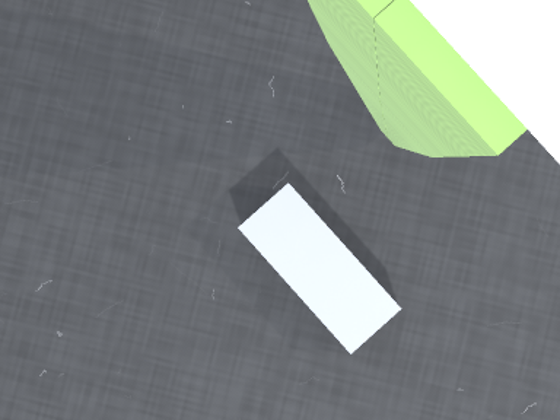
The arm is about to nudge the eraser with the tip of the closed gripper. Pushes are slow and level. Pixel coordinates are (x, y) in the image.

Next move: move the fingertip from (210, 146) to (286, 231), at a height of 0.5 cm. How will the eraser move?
It slides along with almost no turn.
